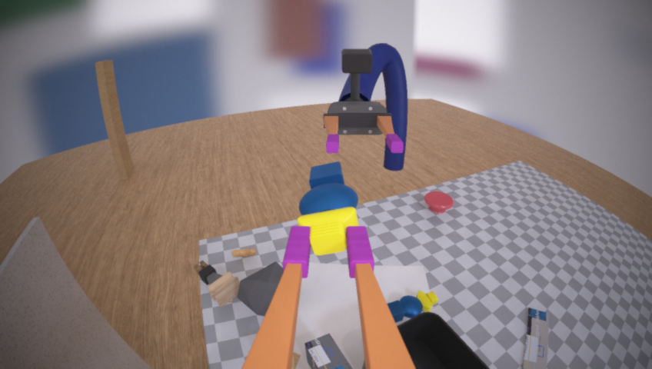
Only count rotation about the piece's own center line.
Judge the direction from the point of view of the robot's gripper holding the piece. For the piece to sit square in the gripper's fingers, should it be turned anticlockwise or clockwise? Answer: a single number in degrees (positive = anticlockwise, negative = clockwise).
-12
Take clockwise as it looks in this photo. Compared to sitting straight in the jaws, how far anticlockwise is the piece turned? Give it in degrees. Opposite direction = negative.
+12
